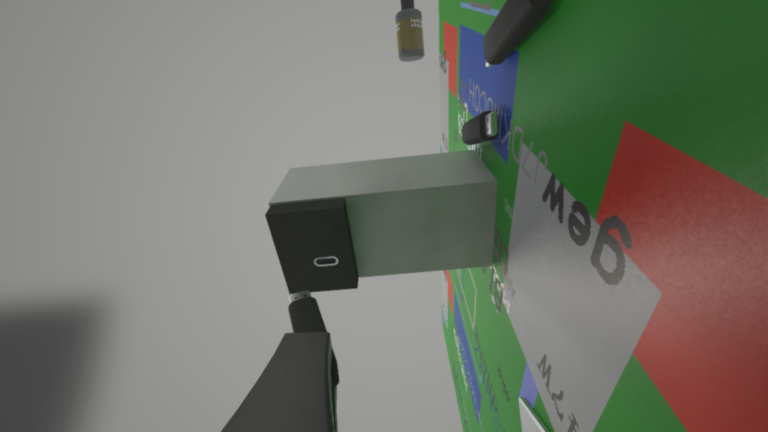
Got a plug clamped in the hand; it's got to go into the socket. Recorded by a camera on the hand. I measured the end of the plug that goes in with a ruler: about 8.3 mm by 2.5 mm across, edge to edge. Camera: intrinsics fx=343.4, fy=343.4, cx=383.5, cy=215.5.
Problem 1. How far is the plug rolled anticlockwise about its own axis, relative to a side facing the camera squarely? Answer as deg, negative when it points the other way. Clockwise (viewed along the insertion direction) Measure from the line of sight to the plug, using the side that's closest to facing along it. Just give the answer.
-4.0

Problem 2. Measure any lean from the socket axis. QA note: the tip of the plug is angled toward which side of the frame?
Left

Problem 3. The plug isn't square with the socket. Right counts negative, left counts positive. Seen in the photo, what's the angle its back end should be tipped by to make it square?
19.9°

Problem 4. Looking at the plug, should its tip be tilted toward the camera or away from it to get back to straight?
toward

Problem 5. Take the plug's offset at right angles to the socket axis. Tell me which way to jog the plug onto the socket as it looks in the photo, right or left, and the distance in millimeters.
Right, 7 millimeters

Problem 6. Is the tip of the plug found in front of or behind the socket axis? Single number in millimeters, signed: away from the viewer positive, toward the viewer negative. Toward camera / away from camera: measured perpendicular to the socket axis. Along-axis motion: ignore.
10

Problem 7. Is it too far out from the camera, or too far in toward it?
Too far out from the camera, 10 mm.

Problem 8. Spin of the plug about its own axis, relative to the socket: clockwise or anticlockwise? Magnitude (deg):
clockwise, 4.6°

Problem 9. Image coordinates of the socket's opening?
x=326, y=261

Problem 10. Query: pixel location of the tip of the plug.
x=299, y=294

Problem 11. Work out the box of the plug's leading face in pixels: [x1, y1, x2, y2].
[289, 289, 309, 298]

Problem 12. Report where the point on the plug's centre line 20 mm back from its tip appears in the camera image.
x=309, y=328

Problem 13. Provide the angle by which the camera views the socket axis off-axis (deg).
37.5°

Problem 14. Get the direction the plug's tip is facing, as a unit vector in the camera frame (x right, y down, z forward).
[-0.37, -0.43, 0.82]

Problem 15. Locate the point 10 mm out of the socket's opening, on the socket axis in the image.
x=322, y=276

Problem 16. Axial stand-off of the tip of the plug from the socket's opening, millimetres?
12 mm

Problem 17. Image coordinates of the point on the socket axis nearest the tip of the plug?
x=322, y=279

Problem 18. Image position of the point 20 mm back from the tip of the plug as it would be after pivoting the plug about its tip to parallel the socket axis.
x=287, y=332

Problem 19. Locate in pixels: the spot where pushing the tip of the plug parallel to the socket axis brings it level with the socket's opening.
x=305, y=275

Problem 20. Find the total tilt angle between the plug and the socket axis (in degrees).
21.4°
